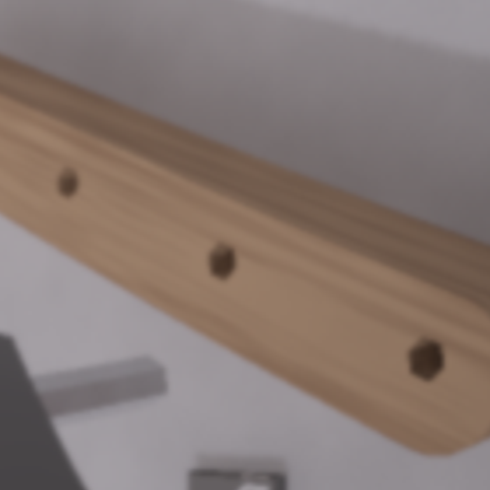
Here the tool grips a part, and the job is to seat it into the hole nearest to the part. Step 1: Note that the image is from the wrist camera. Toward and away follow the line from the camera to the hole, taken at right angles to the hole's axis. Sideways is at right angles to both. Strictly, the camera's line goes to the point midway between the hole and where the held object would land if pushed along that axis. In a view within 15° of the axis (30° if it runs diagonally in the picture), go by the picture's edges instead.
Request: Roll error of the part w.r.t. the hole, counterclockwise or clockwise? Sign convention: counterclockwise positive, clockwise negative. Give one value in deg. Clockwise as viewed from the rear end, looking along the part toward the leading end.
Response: -3
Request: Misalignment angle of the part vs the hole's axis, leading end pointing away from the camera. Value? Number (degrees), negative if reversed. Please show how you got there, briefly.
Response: If it were straight, the part would be seen about 45° from end-on
It's seen about 48° from end-on
Its rear end leans 48 - 45 = 3° farther from the camera, so its leading end points closer to the camera
Answer: -3
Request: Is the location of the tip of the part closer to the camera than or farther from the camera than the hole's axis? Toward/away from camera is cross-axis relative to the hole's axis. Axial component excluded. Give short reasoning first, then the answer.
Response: Leading end at [153, 379], hole at [426, 359]
Gap along the axis ≈ 44.3 mm
Pushed straight in, it lands at [375, 339]
Its miss has a component of 47.1 px farther from the camera
Scale that way ≈ 6.16 px/mm
Offset = 47.1 / 6.16 = 7.6 mm
Answer: farther
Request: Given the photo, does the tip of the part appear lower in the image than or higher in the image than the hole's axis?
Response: higher
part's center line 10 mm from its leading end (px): [83, 394]
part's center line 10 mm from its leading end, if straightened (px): [85, 389]
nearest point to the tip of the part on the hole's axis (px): [209, 411]
